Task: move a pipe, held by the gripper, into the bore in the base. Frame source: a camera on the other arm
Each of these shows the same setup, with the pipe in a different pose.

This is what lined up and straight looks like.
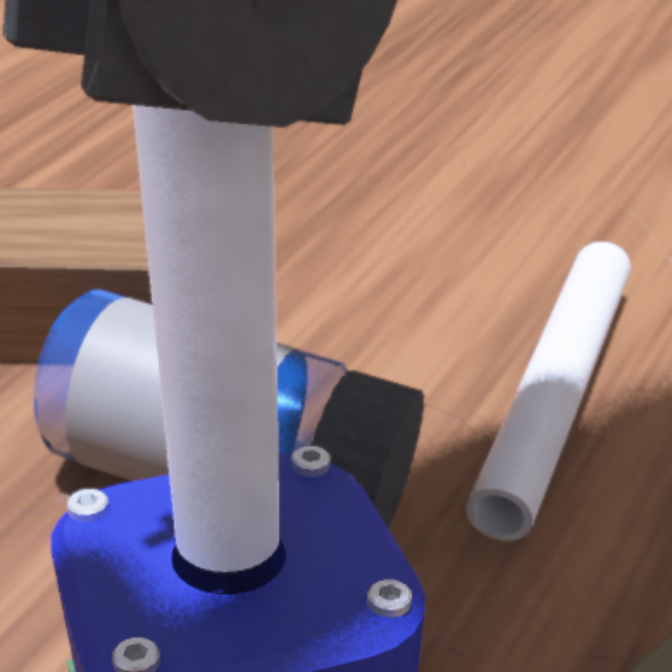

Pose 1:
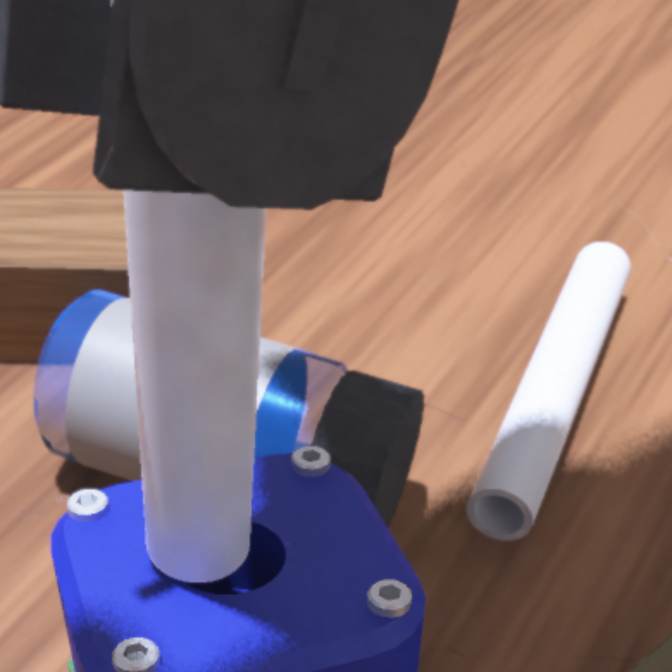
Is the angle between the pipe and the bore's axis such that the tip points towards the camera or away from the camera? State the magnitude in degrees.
away, 9°

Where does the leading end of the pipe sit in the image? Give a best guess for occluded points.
(198, 542)

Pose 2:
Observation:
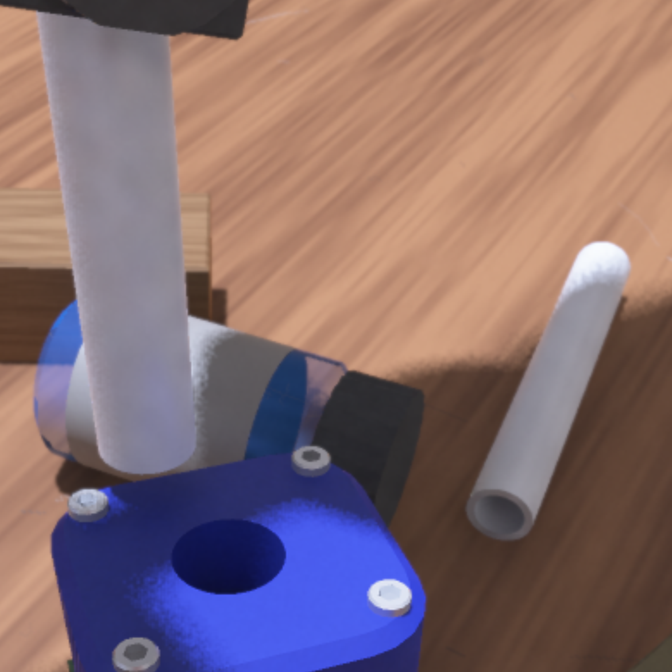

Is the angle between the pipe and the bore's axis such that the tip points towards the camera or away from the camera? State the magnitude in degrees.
away, 1°

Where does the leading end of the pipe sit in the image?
(147, 444)

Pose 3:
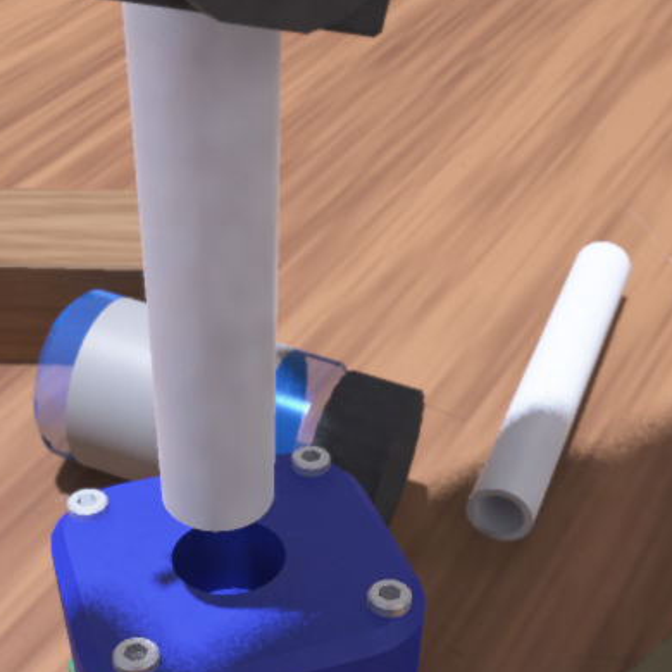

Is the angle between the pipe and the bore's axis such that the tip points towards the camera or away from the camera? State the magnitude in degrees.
away, 3°

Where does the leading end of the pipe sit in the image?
(218, 492)

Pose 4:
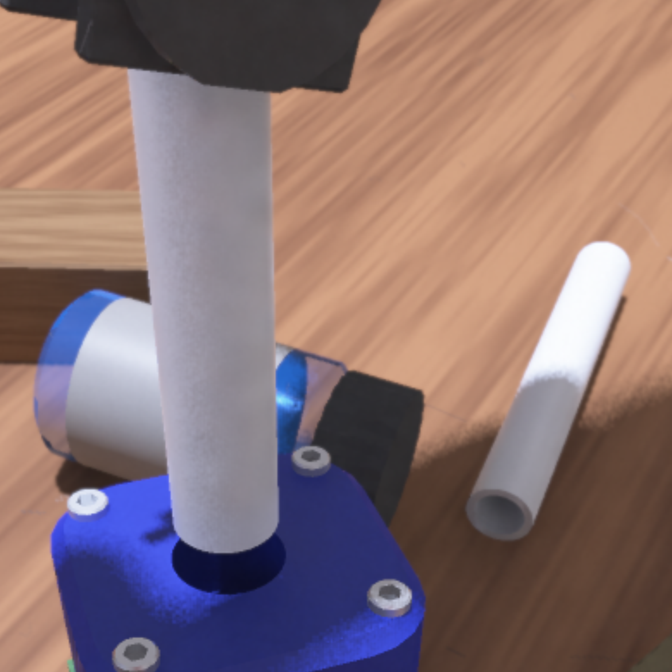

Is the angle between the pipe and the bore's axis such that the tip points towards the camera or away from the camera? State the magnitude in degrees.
0°

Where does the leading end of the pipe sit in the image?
(226, 518)

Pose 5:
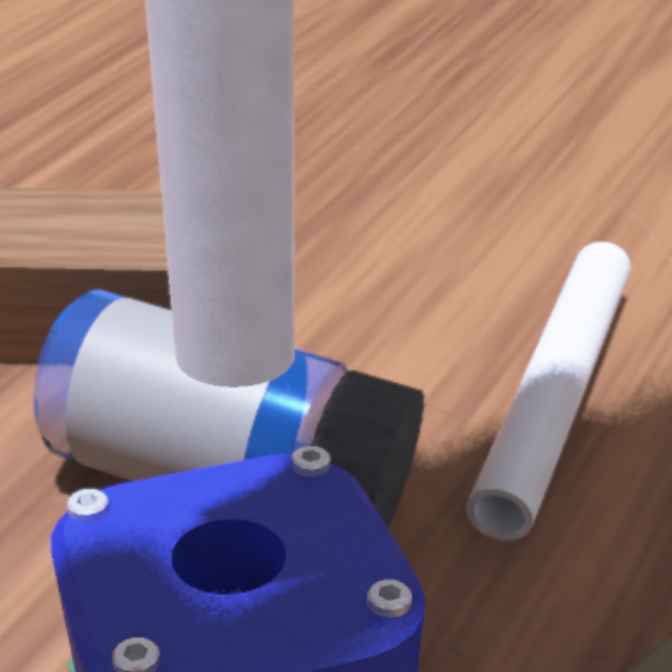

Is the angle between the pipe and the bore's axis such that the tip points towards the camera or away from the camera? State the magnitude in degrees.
0°

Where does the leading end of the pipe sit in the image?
(235, 354)

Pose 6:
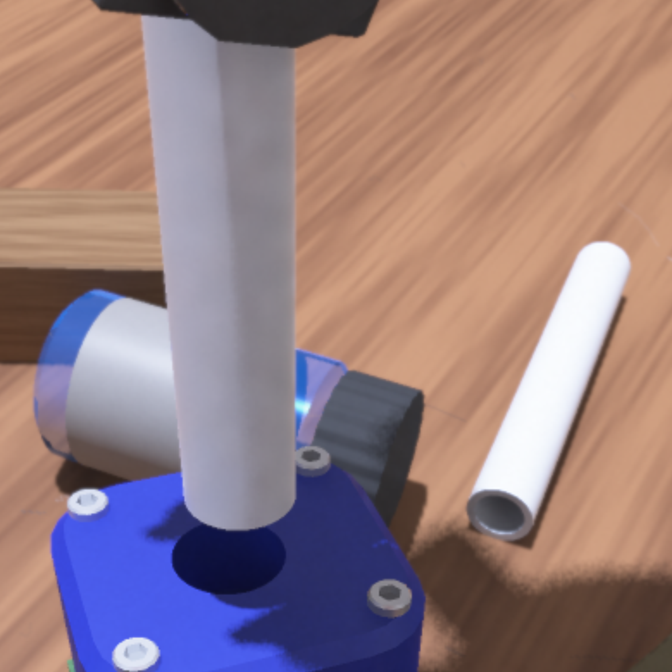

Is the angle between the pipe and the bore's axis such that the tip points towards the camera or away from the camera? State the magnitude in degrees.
0°

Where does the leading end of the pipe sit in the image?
(240, 494)

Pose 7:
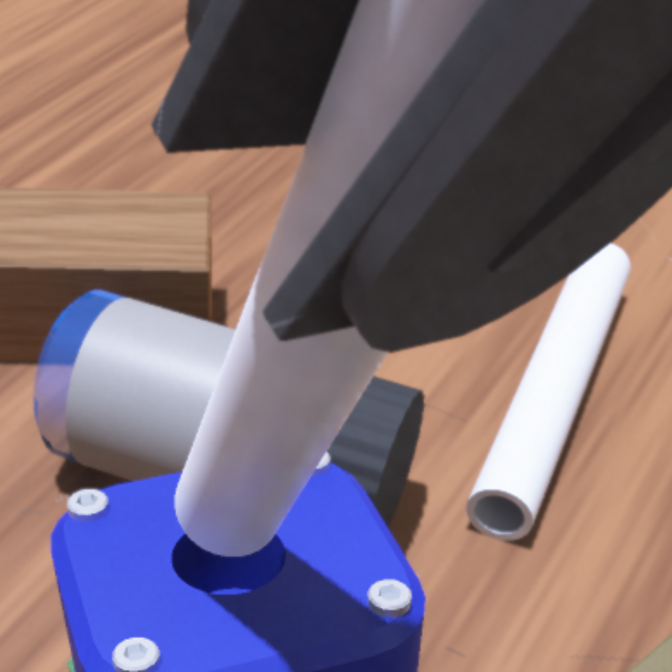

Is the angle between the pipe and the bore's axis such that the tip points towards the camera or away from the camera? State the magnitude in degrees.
away, 28°

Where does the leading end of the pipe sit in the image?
(228, 506)
